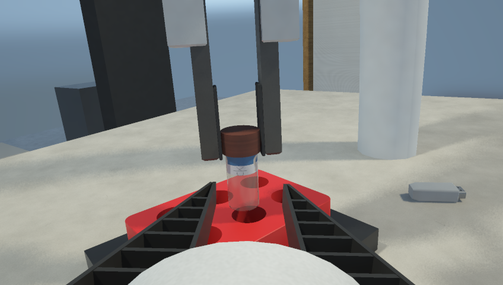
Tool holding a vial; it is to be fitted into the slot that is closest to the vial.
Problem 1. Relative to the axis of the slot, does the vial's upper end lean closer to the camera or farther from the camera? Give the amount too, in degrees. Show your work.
Bottom at (244, 204)
30 mm back along its center line: (241, 160)
If it were straight, that would be at (241, 160)
The difference has a component of 0.0 px farther from the camera
At about 0.57 px/mm, that's 0.0 / 0.57 = 0.0 mm
Its upper end leans asin(0.0 / 30) = 0° that way
Final answer: 0 degrees
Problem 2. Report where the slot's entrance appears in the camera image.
(248, 213)
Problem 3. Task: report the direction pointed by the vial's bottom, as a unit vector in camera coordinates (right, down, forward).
[0.04, 0.95, 0.30]
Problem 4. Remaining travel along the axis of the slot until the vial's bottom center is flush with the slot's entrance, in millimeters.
6.9 mm
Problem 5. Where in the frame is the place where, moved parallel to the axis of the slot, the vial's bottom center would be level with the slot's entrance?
(244, 214)
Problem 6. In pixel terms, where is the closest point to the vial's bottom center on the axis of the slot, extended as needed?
(248, 204)
